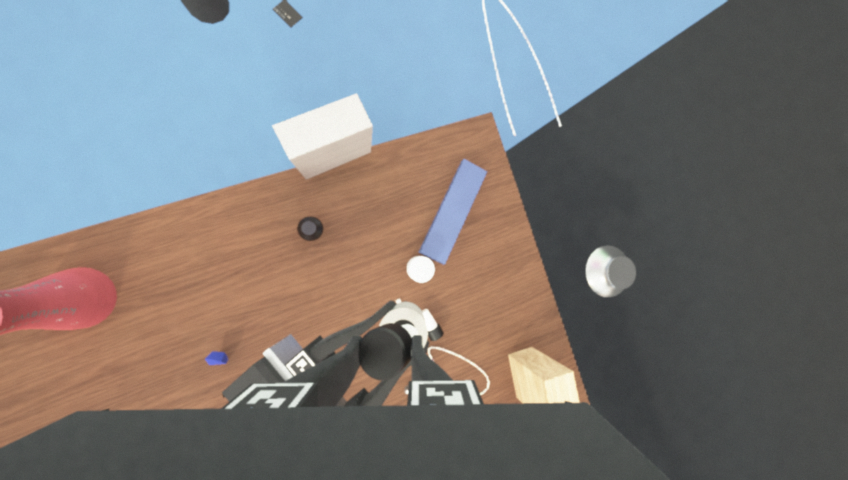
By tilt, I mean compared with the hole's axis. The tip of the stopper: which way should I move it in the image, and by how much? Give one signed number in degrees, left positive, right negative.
15.0°

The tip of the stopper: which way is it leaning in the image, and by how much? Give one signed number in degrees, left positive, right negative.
-15.0°

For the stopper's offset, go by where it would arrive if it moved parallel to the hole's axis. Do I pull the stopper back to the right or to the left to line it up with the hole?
left

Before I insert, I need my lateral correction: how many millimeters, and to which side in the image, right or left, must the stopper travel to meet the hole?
3 mm, left

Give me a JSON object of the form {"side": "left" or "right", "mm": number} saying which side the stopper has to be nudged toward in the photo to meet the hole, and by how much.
{"side": "left", "mm": 3}
